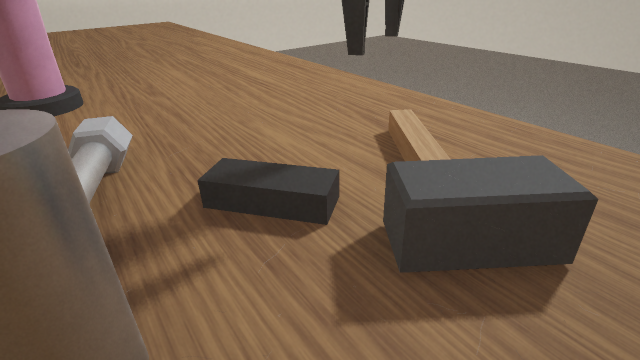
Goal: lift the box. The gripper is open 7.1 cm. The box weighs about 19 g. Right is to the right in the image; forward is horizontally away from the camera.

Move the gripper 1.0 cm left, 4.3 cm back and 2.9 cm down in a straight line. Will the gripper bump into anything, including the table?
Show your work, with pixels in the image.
Path of the gripper's tip: [375, 44] to [366, 105]
Height above the table: 10.2 cm to 7.2 cm
Nothing is in the way.
Answer: No.
